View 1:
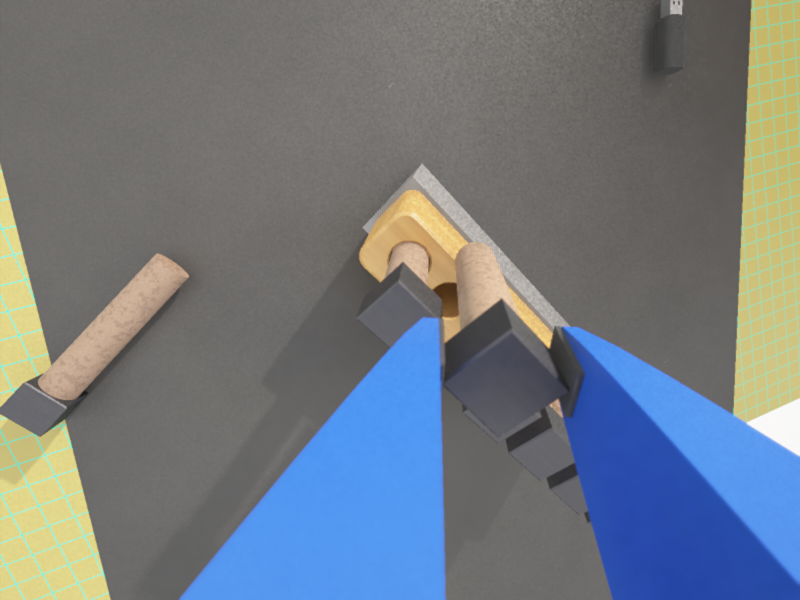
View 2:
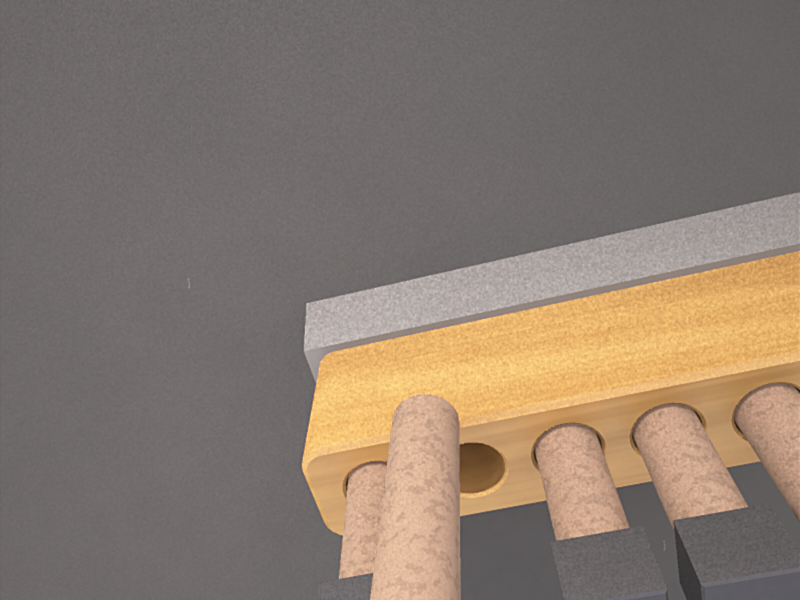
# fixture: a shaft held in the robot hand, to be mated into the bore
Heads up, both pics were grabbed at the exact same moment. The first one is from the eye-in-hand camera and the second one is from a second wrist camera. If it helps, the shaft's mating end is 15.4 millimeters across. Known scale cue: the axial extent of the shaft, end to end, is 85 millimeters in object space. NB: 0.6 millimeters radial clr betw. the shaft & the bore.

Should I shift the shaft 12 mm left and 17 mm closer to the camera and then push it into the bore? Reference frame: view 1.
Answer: No. That move goes the wrong way. Swing the shaft's back end 4 degrees farther from the camera, pivoting on its leading end. Move the shaft 12 mm left and 17 mm farther from the camera. Then slide it straight in.
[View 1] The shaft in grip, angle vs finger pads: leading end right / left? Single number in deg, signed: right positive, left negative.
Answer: 1
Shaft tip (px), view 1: [474, 261]
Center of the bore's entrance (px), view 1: [449, 301]
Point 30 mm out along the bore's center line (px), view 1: [451, 338]
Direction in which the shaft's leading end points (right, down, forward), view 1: [0.09, -0.40, 0.91]
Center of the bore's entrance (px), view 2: [471, 470]
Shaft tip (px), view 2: [425, 421]
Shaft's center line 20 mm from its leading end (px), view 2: [422, 481]
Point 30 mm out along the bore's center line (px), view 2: [483, 569]
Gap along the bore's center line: 3 mm
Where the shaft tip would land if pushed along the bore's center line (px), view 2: [425, 414]
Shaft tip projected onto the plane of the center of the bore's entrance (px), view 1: [474, 259]
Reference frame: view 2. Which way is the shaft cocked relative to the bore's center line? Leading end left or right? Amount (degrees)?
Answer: 4 degrees right
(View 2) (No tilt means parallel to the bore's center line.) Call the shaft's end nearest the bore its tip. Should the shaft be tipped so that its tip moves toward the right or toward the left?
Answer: Its tip should move toward the left.
